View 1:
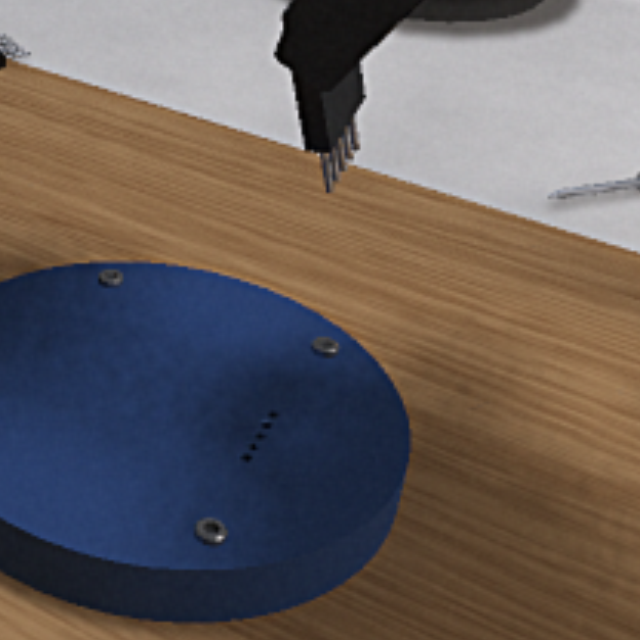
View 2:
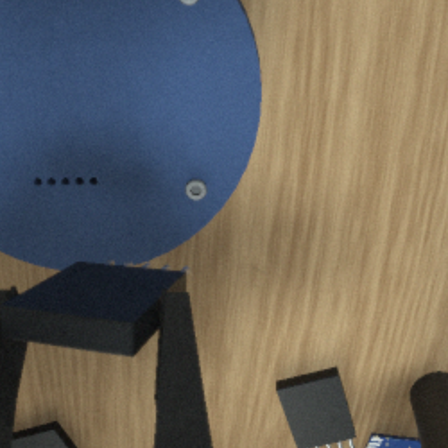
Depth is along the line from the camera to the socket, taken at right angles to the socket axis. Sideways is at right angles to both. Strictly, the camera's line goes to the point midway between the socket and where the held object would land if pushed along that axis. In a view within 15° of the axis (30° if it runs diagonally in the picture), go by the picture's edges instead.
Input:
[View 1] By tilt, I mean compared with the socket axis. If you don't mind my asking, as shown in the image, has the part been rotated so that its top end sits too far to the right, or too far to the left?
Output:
Its top end sits 16° too far to the left.
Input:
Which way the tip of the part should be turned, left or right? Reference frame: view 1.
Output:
It should be turned to the left.
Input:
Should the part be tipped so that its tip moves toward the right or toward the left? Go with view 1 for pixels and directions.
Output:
Its tip should move toward the left.
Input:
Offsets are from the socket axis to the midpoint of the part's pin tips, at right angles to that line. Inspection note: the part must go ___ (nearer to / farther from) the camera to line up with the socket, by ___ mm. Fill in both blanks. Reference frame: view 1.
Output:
Nearer to, 25.7 mm
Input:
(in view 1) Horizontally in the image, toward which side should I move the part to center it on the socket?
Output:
The left.
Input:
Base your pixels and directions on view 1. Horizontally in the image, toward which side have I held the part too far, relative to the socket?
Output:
The right.
